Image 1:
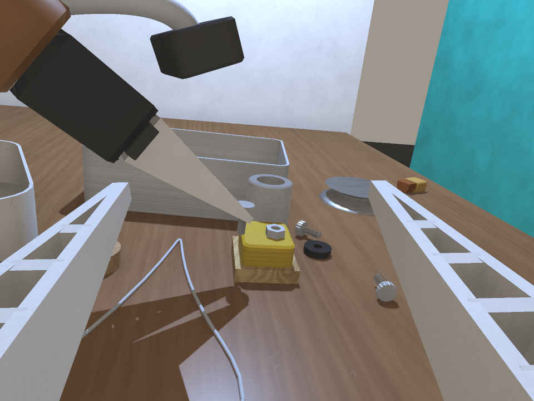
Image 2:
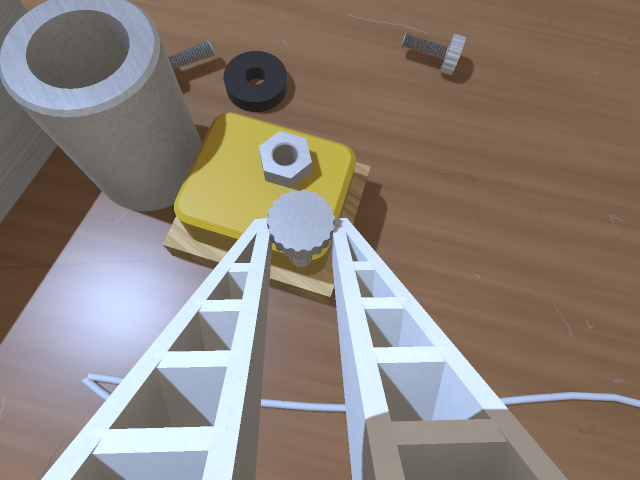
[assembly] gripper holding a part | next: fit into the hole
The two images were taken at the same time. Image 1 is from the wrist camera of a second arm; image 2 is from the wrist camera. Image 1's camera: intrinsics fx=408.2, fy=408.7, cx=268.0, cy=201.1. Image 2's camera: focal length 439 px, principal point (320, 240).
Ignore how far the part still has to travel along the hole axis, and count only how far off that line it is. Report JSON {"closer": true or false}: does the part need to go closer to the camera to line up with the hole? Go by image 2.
{"closer": false}
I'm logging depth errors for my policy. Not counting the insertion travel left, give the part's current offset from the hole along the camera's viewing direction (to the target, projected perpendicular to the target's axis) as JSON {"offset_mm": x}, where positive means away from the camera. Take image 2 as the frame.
{"offset_mm": -30.6}
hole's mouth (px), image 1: (275, 227)
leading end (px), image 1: (240, 233)
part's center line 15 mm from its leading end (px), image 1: (243, 213)
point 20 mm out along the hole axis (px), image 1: (278, 203)
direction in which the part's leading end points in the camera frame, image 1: [-0.15, 0.93, 0.33]
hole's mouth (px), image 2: (285, 154)
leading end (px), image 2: (301, 256)
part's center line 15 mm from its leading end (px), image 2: (301, 233)
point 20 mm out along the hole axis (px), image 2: (281, 109)
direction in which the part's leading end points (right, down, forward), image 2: [-0.04, 0.38, 0.92]
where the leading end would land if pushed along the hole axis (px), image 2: (301, 256)
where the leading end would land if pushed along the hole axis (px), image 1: (240, 233)
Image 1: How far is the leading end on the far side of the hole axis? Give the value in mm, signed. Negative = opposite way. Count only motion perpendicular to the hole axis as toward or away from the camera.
-17.4
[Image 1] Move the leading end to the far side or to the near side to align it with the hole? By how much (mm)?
17.4 mm to the far side
